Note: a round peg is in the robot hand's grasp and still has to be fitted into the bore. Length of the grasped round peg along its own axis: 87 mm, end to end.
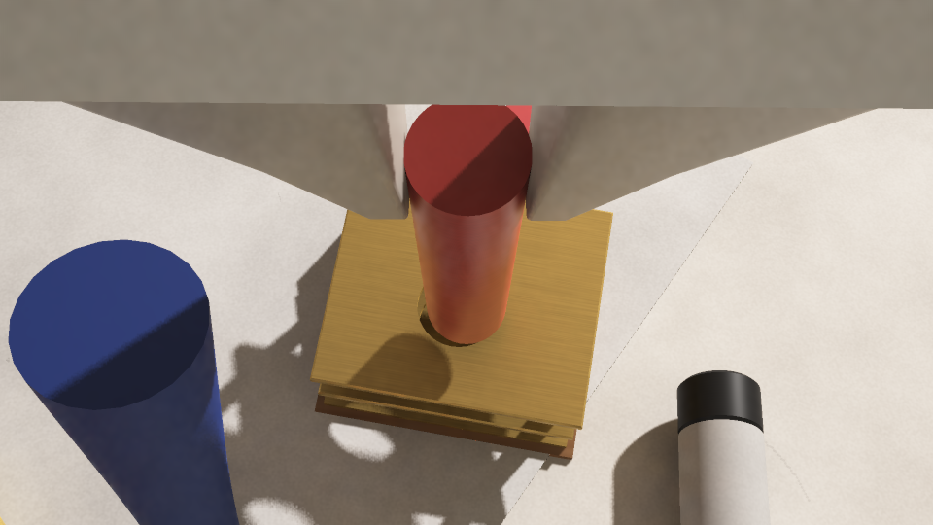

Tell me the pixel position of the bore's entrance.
(458, 306)

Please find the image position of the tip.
(466, 304)

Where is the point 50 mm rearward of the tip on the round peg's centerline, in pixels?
(467, 236)

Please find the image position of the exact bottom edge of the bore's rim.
(458, 346)

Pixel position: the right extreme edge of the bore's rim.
(499, 306)

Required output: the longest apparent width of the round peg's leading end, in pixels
79 px

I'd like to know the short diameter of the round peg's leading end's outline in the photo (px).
77 px

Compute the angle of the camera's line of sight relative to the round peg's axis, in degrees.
12.4°

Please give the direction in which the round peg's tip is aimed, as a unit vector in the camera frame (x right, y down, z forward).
[0.00, 0.25, 0.97]

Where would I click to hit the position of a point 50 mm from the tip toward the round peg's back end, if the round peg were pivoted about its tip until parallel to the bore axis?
(474, 223)

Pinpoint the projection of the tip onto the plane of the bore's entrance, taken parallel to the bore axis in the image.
(465, 312)

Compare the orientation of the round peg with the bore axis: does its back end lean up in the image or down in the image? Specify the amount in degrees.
Down, 2.4°

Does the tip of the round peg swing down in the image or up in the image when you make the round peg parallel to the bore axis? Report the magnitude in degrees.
Down, 2.4°

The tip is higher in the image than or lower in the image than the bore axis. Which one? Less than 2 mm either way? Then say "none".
none

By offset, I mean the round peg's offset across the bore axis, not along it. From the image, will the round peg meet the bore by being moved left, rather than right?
Yes

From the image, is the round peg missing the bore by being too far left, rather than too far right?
No
